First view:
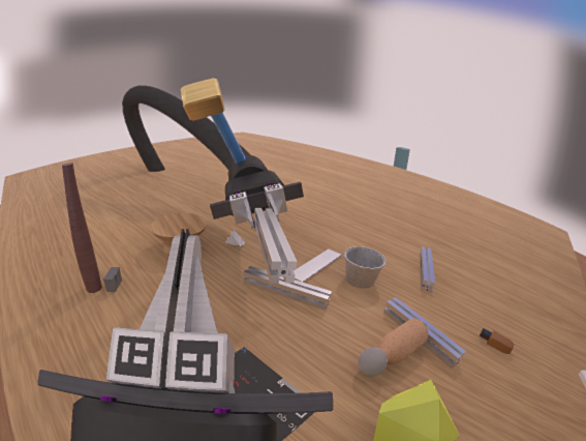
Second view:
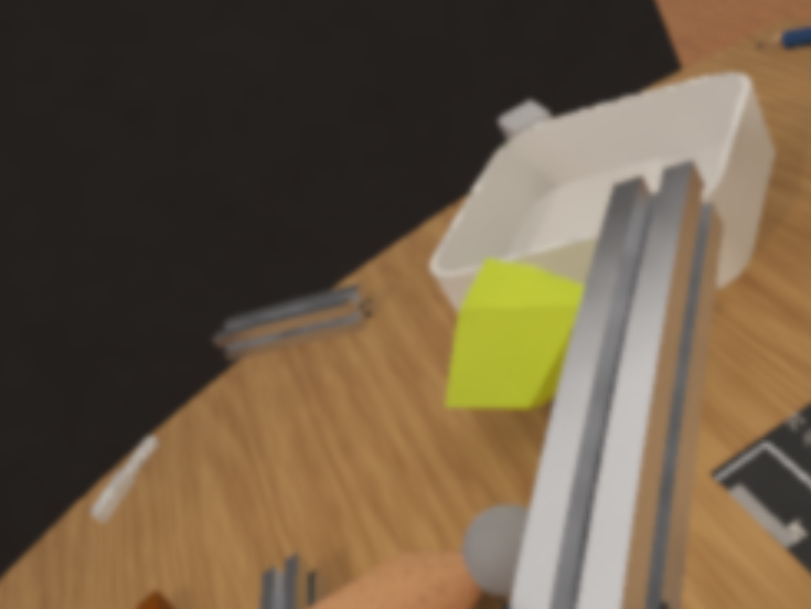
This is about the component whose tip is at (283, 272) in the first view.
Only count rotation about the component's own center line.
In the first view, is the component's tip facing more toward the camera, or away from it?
Toward

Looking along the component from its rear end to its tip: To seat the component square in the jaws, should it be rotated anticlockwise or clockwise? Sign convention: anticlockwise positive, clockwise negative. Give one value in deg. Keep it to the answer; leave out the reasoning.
-16

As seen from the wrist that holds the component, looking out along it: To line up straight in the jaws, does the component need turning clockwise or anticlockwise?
Clockwise

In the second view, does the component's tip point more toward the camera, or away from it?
Away
